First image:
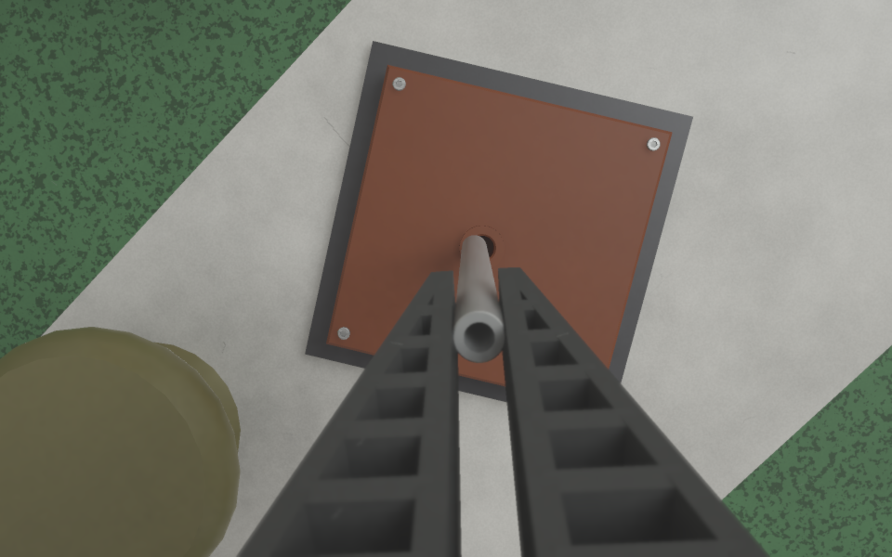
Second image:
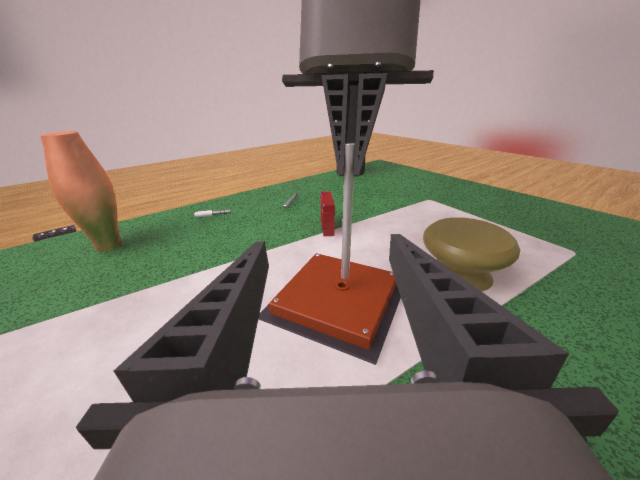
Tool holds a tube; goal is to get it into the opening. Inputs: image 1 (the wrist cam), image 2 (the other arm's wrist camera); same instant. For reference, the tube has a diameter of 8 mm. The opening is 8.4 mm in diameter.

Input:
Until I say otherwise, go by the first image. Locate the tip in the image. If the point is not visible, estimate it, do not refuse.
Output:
(474, 247)
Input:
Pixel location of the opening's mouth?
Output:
(481, 248)
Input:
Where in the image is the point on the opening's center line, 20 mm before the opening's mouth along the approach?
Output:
(483, 252)
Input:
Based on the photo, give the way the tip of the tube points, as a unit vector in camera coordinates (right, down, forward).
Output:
[0.03, -0.15, 0.99]
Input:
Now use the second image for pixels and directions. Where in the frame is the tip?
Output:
(345, 276)
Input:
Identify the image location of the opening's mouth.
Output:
(342, 284)
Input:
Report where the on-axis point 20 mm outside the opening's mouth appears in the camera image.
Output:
(342, 268)
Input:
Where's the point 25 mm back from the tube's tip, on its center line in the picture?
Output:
(346, 254)
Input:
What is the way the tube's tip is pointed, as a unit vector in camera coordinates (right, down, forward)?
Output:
[0.02, 0.89, 0.46]
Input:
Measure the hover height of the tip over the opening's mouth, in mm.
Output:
10.6
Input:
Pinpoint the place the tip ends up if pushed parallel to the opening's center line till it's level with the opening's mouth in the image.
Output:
(344, 285)
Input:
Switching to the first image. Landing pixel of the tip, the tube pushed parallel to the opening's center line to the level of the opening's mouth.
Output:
(474, 245)
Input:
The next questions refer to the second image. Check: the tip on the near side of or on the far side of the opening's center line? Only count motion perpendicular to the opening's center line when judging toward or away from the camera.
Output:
near side
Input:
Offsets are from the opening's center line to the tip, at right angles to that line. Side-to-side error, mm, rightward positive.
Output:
2.5 mm
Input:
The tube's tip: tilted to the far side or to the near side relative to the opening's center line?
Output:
near side
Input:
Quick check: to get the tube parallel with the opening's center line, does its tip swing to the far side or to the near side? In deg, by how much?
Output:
2 deg to the far side
